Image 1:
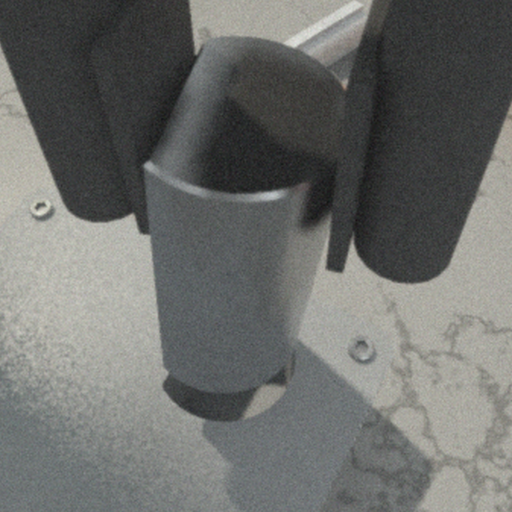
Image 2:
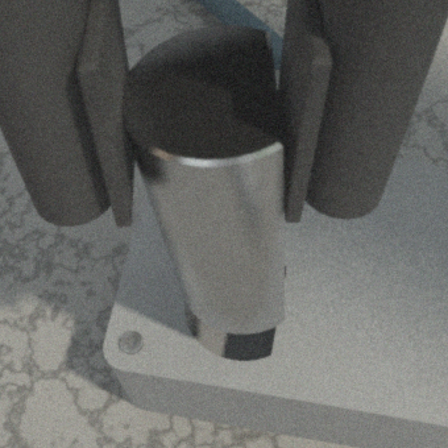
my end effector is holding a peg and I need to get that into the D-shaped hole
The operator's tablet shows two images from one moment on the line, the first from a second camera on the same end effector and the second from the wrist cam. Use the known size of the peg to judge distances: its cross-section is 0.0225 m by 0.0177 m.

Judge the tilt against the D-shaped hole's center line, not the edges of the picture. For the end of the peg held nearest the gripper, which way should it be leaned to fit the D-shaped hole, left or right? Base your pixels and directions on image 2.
right

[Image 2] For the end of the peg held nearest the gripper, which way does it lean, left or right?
left

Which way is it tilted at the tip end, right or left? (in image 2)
right

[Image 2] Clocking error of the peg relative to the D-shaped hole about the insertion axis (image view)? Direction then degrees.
CCW 12 deg
